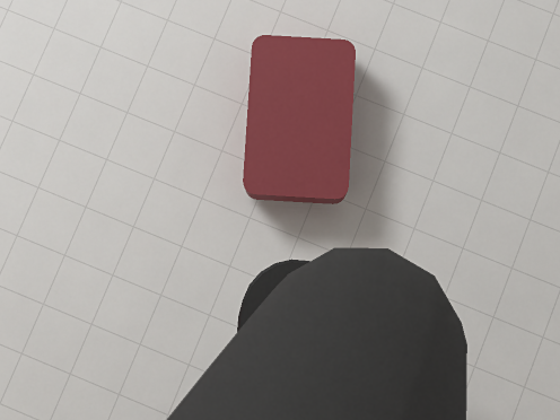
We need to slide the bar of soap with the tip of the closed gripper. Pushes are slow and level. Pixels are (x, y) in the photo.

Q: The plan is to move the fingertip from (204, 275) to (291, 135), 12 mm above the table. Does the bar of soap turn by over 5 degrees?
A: No.

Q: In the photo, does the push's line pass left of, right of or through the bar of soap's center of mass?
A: Through it

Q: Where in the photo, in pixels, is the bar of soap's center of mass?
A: (299, 120)

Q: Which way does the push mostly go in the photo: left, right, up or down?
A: up
